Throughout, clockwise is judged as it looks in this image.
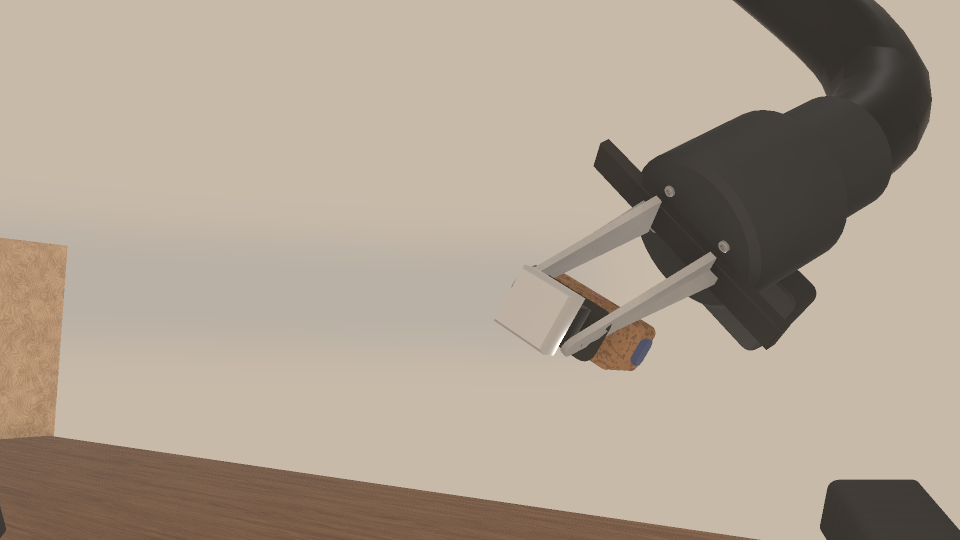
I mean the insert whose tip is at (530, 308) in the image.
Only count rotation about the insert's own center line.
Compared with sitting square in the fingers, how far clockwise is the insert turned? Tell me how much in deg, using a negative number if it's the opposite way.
-17.6

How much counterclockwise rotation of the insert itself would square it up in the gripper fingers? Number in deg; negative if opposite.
-17.6
